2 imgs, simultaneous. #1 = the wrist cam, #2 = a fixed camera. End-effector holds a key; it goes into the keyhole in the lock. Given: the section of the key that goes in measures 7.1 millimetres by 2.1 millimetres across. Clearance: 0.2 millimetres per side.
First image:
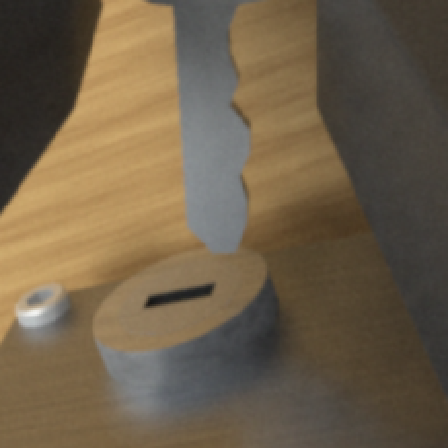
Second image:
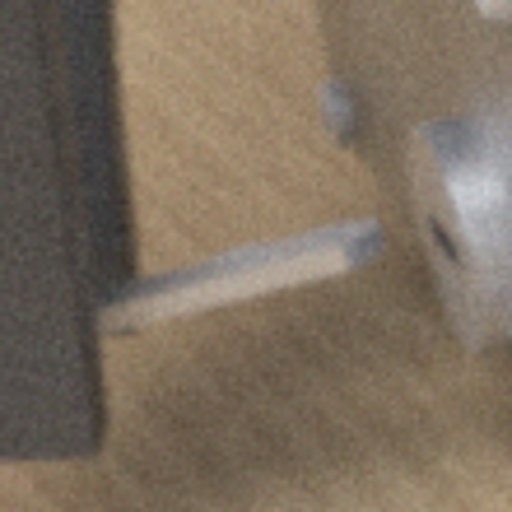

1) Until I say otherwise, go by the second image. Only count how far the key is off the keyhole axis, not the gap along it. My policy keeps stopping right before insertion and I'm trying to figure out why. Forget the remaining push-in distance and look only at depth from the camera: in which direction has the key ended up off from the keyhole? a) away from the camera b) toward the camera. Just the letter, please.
a

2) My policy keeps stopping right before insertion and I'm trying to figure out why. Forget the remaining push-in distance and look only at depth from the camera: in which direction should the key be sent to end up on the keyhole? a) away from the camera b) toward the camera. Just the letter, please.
b

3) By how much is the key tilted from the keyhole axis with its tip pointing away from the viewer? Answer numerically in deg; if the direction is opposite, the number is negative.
-14.6

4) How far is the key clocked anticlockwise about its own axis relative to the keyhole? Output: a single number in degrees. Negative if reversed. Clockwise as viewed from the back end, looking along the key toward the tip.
8.3

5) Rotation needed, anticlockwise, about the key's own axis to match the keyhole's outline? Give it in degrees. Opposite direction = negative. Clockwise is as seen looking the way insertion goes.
-8.3

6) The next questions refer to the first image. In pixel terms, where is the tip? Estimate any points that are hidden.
(225, 248)

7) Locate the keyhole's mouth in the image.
(180, 296)

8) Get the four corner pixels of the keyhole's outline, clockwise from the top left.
(149, 295), (216, 282), (211, 296), (142, 309)

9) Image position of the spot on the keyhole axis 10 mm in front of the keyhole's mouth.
(149, 209)

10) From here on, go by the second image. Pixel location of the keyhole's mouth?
(444, 241)

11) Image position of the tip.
(381, 234)

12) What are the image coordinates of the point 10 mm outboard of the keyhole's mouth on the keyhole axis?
(324, 273)

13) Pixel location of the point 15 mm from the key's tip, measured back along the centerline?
(200, 282)

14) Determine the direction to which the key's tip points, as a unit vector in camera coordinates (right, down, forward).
[0.96, -0.26, 0.04]

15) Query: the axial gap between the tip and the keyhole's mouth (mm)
3.7 mm

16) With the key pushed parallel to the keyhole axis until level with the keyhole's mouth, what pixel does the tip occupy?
(425, 222)

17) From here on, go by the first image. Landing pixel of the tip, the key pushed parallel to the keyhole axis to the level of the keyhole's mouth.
(236, 281)
